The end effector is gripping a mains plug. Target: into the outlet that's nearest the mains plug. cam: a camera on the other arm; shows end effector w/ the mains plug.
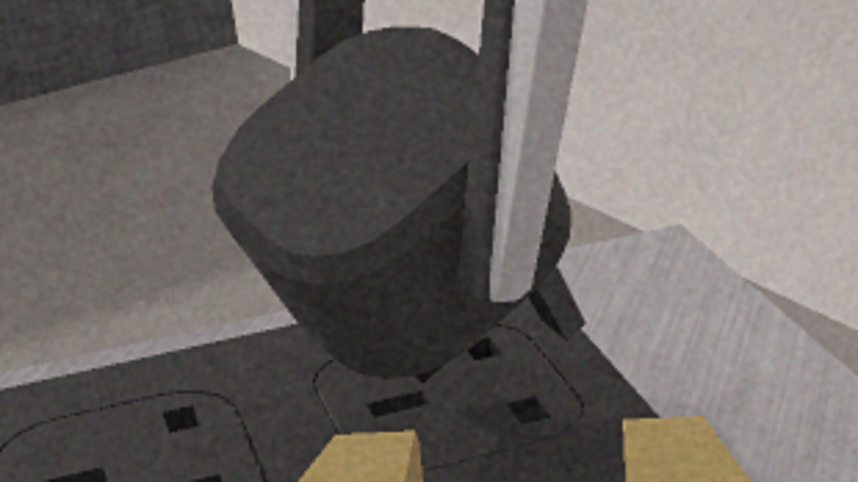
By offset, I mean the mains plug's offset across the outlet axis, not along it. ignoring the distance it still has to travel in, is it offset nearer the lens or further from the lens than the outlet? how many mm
further from the lens, 1.4 mm

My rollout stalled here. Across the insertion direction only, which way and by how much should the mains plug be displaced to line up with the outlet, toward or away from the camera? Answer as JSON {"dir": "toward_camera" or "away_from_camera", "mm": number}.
{"dir": "toward_camera", "mm": 1.4}

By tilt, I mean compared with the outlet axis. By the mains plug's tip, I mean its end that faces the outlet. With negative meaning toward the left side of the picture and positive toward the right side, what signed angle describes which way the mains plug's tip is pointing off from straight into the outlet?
+17°

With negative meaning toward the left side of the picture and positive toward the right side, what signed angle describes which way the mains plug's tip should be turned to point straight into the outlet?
-17°

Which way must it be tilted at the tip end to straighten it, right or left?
left

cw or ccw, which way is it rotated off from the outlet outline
ccw

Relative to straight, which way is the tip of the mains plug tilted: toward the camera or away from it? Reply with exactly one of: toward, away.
away

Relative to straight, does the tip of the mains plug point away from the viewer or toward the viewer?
away

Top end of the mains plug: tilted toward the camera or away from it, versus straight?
Toward

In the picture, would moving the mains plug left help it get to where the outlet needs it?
Yes

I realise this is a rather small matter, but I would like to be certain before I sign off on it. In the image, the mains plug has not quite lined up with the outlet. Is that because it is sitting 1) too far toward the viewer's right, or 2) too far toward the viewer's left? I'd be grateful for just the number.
1
